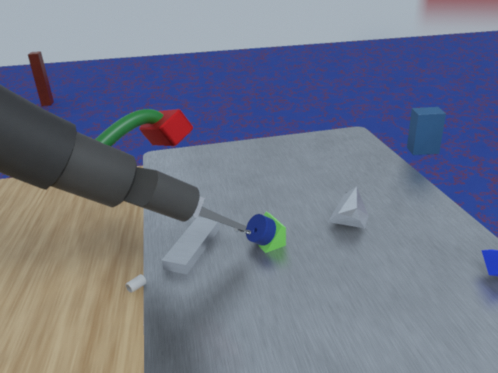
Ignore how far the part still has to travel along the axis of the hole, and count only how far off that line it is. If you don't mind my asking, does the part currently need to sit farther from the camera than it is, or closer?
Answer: closer
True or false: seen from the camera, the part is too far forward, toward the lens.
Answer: False
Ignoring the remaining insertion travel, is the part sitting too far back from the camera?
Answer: Yes.
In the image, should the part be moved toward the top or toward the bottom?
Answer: Top
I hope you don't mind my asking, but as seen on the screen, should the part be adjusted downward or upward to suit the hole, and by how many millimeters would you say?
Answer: Upward, 4 mm
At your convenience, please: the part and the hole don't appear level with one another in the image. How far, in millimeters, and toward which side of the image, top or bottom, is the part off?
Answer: Toward the bottom, 4 mm
